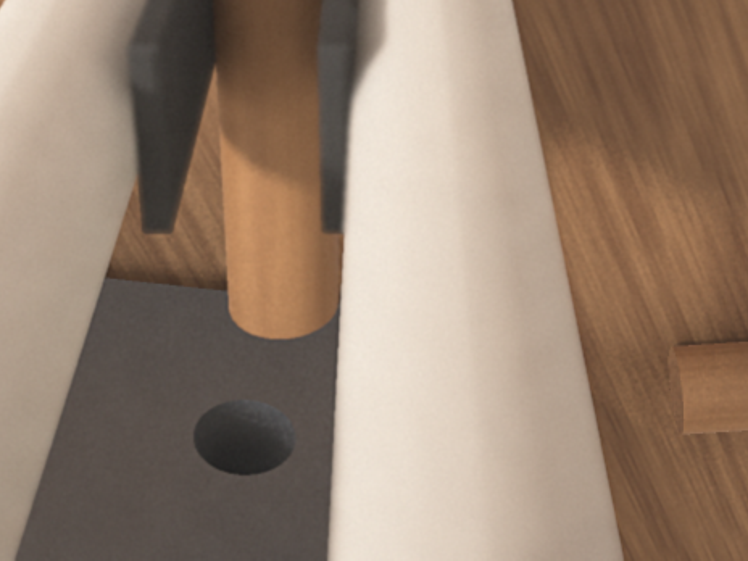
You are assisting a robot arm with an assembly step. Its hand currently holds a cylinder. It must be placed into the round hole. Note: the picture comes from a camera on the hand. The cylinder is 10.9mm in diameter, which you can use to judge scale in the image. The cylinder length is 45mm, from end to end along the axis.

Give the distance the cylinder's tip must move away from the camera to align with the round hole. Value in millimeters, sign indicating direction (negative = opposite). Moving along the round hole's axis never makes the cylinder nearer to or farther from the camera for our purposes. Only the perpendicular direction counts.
4.1

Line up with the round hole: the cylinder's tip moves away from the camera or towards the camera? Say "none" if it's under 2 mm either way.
away

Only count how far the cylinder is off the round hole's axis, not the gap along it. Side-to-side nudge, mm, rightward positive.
-2.4 mm

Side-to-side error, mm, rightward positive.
2.4 mm

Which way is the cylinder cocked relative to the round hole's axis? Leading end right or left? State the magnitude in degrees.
7° right

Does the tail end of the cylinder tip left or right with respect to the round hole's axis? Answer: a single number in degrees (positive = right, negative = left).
-7
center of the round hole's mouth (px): [244, 436]
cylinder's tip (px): [283, 302]
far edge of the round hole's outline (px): [249, 400]
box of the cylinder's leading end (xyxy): [229, 269, 337, 338]
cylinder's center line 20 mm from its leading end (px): [278, 130]
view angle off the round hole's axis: 46°
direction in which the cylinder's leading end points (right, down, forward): [-0.02, 0.92, 0.40]
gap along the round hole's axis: 21.6 mm
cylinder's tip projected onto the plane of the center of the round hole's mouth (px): [263, 466]
